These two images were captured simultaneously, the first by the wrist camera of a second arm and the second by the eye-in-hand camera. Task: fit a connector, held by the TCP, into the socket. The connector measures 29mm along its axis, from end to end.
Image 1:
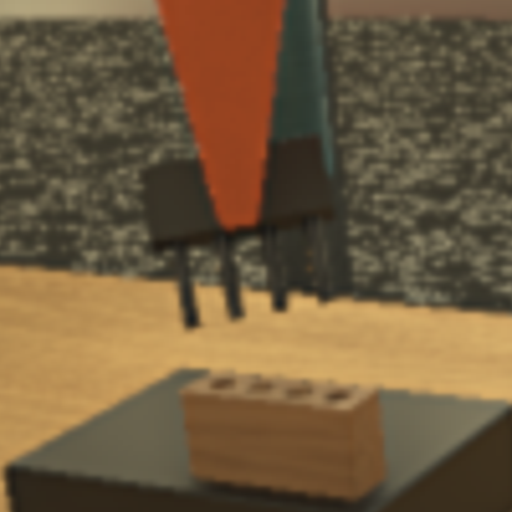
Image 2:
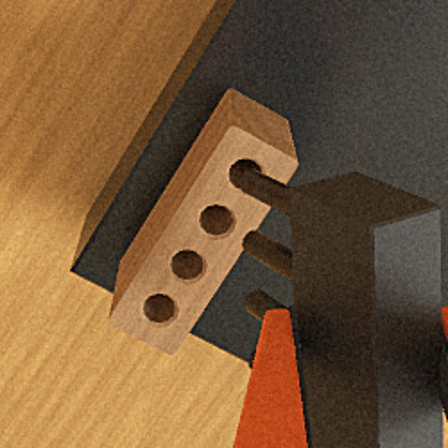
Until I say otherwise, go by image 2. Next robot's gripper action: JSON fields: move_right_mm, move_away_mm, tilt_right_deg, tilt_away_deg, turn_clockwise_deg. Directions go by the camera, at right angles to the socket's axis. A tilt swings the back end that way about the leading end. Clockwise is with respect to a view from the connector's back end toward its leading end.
{"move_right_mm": -6.9, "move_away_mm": 2.1, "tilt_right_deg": -29, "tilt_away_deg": 6, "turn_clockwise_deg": 32}
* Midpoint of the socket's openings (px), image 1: (278, 389)
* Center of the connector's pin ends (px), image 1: (259, 314)
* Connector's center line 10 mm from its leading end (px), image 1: (249, 260)
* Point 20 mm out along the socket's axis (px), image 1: (265, 279)
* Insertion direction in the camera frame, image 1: [0.09, 0.94, 0.33]
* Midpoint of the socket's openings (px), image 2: (201, 244)
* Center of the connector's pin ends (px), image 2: (254, 271)
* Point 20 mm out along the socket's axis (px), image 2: (199, 324)
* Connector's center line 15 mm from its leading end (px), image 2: (324, 317)
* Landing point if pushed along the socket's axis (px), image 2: (250, 228)
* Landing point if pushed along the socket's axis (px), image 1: (266, 378)

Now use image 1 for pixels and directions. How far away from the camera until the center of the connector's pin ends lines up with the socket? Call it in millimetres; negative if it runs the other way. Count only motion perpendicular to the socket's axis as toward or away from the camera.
-7.0

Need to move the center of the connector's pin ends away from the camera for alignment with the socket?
No
